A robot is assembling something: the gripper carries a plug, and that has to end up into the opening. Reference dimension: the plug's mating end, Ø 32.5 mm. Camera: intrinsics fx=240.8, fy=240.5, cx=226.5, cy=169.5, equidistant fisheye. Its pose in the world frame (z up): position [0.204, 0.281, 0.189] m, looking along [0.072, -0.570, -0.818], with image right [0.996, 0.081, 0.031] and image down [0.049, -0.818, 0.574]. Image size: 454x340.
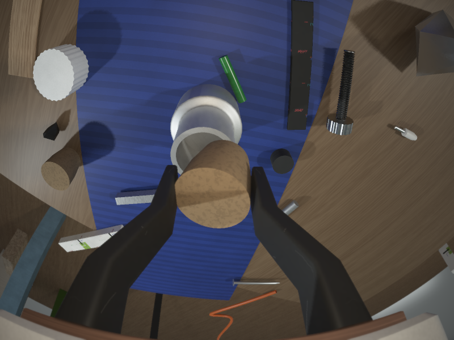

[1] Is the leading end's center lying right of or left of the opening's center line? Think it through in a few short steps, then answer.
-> Leading end at [224, 162], opening at [203, 157]
Gap along the axis ≈ 11.2 mm
Pushed straight in, it lands at [223, 151]
Its miss has a component of 20.4 px right
Scale that way ≈ 1.7 px/mm
Offset = 20.4 / 1.7 = 12.0 mm
Answer: right
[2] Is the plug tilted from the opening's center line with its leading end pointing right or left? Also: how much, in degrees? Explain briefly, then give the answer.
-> Leading end at [224, 162]
30 mm back along its center line: [212, 196]
If it were straight, that would be at [225, 198]
The difference has a component of 13.6 px left
At about 2.25 px/mm, that's 13.6 / 2.25 = 6.0 mm
Its tail end leans asin(6.0 / 30) = 12° that way, so its leading end points right
Answer: right, 12°
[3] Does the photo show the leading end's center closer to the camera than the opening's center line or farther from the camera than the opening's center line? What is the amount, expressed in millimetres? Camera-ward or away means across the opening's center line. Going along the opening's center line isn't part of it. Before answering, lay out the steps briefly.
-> Leading end at [224, 162], opening at [203, 157]
Gap along the axis ≈ 11.2 mm
Pushed straight in, it lands at [223, 151]
Its miss has a component of 6.2 px closer to the camera
Scale that way ≈ 1.45 px/mm
Offset = 6.2 / 1.45 = 4.3 mm
Answer: closer, 4.3 mm
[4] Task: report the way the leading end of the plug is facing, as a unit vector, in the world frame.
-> [0.20, -0.01, -0.98]
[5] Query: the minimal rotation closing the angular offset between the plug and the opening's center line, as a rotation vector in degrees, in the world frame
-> [1, 12, 0]
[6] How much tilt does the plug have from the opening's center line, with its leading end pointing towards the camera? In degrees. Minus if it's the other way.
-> -1
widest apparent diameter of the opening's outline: 55 px
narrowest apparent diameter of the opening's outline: 46 px
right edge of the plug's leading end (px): [248, 165]
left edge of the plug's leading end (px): [200, 158]
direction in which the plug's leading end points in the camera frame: [0.17, -0.54, 0.82]
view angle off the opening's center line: 32°
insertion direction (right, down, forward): [-0.03, -0.57, 0.82]
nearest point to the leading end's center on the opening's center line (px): [202, 167]
